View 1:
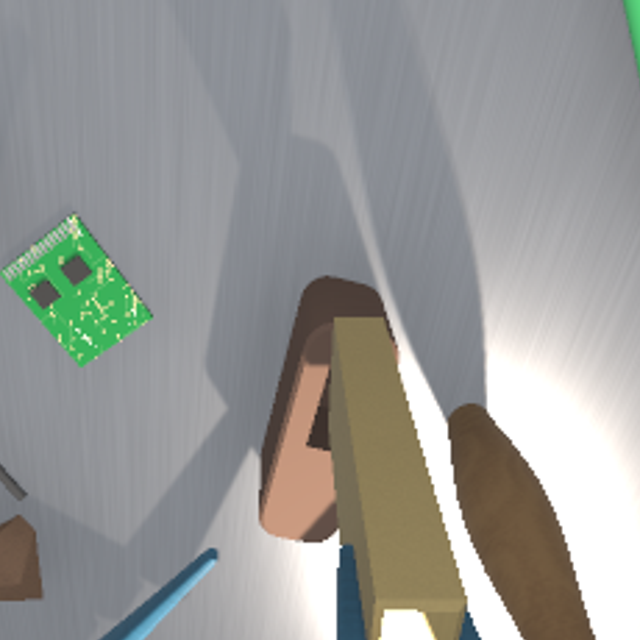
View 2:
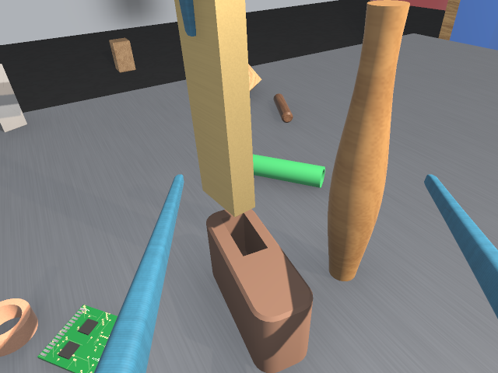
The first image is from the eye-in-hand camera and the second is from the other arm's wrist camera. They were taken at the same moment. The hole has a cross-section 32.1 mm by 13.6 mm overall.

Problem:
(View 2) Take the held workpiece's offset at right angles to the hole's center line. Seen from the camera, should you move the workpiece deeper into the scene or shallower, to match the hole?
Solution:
Shallower
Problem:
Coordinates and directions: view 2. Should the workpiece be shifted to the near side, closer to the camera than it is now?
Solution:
Yes
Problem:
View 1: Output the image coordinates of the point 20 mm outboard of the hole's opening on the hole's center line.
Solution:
(345, 438)
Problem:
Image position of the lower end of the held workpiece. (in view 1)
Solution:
(354, 372)
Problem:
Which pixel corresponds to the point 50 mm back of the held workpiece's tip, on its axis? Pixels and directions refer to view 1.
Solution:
(370, 464)
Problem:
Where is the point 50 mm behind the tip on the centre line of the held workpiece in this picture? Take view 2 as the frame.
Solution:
(219, 114)
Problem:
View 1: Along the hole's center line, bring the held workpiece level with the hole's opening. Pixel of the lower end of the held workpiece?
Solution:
(350, 355)
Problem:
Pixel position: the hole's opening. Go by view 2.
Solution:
(243, 232)
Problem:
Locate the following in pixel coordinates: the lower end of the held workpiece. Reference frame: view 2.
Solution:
(228, 200)
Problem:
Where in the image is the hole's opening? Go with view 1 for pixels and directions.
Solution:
(340, 406)
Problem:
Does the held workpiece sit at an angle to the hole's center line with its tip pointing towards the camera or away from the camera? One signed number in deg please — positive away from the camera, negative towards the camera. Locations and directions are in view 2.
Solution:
-0.4
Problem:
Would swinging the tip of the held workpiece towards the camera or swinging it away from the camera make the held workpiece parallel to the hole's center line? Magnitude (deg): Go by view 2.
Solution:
away, 0.4 degrees
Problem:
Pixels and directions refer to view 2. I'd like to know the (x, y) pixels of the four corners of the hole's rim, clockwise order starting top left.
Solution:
(221, 218), (243, 212), (267, 247), (243, 256)
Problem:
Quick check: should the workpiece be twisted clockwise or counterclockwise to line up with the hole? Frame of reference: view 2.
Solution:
clockwise
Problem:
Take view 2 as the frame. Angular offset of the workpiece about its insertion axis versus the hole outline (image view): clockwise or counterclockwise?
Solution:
counterclockwise
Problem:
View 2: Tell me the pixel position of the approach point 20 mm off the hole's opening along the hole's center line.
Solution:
(241, 202)
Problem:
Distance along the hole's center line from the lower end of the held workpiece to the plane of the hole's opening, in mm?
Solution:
11.3 mm
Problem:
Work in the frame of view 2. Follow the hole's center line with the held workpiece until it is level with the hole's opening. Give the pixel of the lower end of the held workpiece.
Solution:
(229, 216)
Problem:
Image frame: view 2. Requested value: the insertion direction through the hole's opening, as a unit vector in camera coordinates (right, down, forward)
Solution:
[0.03, 0.82, 0.57]
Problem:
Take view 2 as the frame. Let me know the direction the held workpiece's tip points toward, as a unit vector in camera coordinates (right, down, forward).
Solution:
[0.05, 0.82, 0.57]
